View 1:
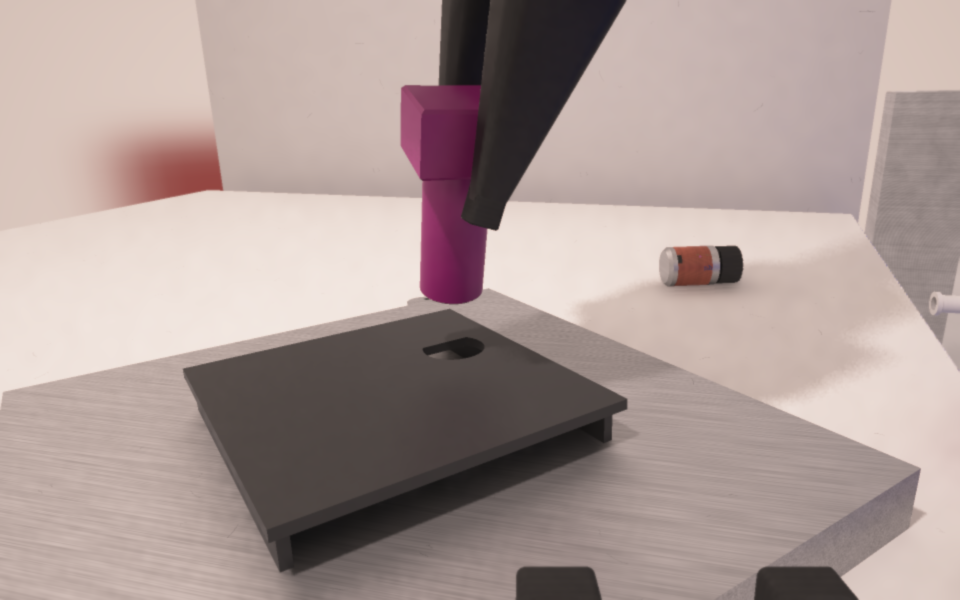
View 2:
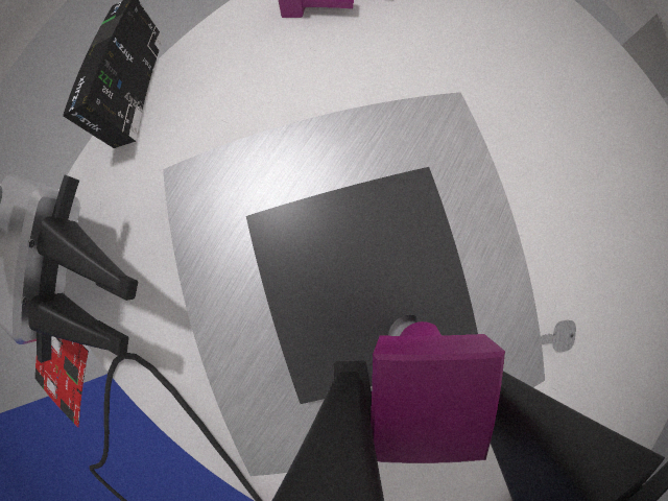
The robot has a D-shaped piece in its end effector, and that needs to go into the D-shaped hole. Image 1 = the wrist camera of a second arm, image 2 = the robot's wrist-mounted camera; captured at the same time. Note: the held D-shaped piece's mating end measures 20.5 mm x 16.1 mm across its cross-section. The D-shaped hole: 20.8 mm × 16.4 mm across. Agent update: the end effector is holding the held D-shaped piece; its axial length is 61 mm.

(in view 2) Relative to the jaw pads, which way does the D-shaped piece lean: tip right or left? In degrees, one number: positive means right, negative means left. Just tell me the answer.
+14

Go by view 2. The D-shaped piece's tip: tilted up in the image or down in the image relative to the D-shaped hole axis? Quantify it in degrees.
Up, 2 degrees

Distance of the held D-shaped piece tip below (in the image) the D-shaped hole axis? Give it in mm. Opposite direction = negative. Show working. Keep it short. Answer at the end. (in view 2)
Tip at (421, 345), D-shaped hole at (408, 335)
Gap along the axis ≈ 20.5 mm
Pushed straight in, it lands at (408, 335)
Its miss has a component of 0.1 px down in the image
Scale that way ≈ 1.99 px/mm
Offset = 0.1 / 1.99 = 0.1 mm
Final answer: +0.1

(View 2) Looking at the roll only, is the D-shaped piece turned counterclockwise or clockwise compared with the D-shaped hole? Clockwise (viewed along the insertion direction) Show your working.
Across its tip, its midline runs from (403, 345) to (439, 344)
Matched to the D-shaped hole, that would run from (403, 349) to (438, 340)
So it's rolled about 16° clockwise
Final answer: Clockwise

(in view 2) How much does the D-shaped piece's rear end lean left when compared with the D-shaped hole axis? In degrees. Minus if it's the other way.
+14
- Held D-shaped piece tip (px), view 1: (451, 288)
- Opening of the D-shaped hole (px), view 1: (453, 347)
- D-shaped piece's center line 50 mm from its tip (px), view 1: (459, 137)
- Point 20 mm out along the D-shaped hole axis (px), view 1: (451, 290)
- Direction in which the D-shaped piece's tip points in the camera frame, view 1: [-0.07, 0.86, 0.51]
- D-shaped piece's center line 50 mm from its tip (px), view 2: (431, 395)
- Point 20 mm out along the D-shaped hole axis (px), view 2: (420, 344)
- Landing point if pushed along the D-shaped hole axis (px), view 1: (453, 347)
